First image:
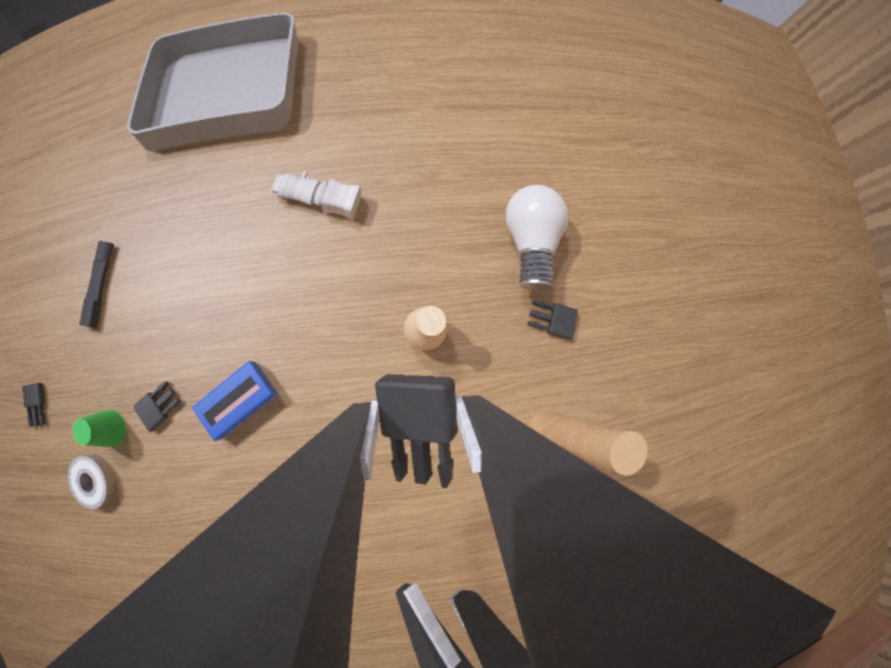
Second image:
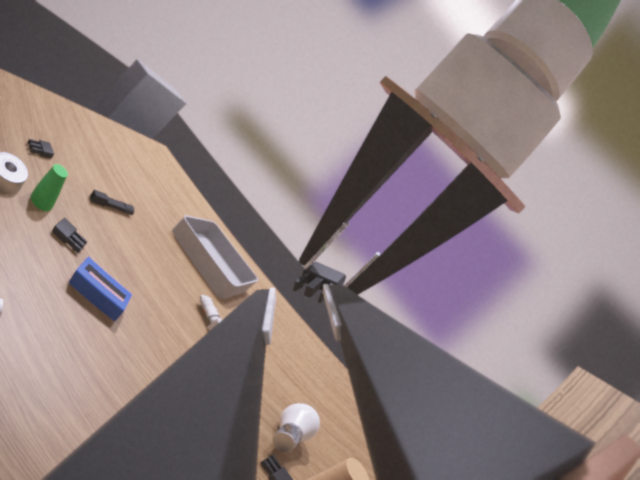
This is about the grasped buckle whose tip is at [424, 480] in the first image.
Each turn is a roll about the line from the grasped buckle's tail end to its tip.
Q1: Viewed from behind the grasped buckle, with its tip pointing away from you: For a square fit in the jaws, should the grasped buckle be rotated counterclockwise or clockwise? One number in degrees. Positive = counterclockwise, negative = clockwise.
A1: 24
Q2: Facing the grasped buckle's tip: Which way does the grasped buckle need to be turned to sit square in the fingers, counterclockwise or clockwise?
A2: clockwise
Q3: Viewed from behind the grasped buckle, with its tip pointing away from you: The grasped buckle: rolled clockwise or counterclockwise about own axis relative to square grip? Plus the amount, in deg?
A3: 24° clockwise
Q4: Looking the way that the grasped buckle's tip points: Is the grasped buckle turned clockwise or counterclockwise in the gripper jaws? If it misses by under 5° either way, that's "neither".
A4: clockwise
